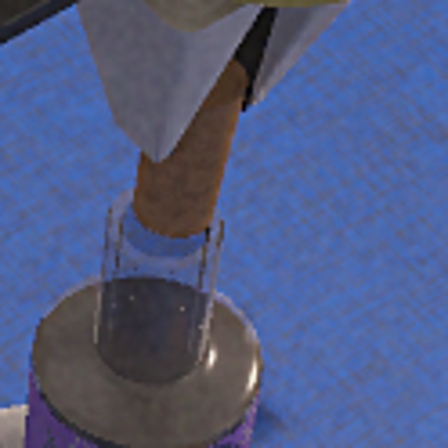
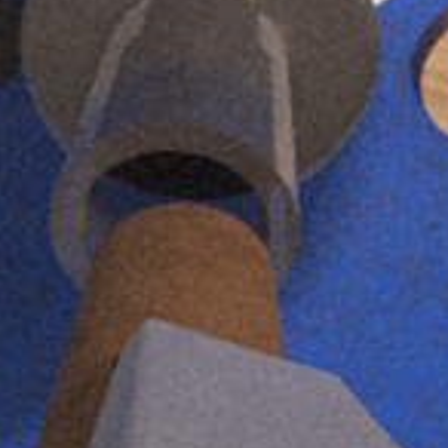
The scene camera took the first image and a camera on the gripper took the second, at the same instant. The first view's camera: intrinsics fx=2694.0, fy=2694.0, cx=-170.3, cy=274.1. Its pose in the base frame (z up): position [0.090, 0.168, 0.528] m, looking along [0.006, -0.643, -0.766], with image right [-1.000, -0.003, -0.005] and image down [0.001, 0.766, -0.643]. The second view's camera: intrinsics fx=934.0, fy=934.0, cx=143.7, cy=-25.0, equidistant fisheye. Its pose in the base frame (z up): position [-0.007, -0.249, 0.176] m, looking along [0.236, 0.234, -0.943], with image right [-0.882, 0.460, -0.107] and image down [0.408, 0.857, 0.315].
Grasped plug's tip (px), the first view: [173, 208]
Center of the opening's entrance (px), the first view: [165, 224]
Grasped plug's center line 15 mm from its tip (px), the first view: [183, 157]
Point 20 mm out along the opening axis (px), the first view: [174, 160]
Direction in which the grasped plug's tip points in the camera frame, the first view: [-0.05, 0.68, 0.73]
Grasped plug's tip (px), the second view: [182, 282]
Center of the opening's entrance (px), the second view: [173, 233]
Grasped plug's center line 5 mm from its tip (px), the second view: [179, 313]
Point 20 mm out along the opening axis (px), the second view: [153, 369]
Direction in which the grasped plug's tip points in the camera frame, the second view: [0.08, -0.25, 0.96]
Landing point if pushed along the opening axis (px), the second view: [187, 241]
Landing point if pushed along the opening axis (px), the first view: [170, 229]

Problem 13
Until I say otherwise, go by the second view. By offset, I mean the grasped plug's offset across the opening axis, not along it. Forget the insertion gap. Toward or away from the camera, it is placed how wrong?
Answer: Too far away from the camera

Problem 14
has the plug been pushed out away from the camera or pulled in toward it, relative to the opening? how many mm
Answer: pushed out away from the camera, 0.7 mm

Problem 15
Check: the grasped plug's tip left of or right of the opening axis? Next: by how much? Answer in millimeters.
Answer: 1.4 mm right

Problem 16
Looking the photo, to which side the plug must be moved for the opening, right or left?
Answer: Left

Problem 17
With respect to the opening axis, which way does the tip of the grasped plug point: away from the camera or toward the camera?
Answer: Away

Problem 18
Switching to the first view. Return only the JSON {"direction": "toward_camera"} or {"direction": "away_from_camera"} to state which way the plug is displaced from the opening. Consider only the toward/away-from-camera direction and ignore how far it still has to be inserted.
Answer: {"direction": "toward_camera"}

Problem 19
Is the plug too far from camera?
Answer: No

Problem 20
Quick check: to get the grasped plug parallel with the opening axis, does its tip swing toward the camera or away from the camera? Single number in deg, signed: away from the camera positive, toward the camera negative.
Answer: 3

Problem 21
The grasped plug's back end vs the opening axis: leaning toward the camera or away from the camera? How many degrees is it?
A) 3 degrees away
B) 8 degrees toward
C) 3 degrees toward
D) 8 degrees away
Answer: A
